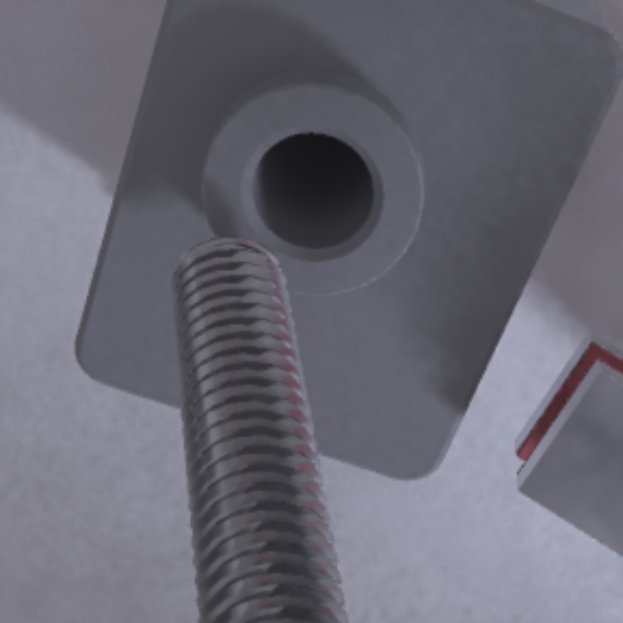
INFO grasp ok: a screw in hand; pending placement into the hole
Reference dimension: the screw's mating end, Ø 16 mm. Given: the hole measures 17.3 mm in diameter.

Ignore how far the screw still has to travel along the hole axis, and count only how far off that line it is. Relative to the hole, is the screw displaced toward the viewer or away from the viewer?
Away from the viewer
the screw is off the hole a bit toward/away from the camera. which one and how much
away, 13.0 mm
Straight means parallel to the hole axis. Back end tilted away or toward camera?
away
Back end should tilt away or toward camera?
toward
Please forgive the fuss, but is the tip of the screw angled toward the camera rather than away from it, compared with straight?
Yes
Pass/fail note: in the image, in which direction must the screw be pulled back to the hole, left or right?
Right
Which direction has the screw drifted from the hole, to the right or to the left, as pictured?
It has drifted to the left.
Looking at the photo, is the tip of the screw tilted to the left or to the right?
To the left.
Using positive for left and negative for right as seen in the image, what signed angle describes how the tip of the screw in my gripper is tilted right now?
15°
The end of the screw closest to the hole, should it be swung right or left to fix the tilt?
It should be swung right.
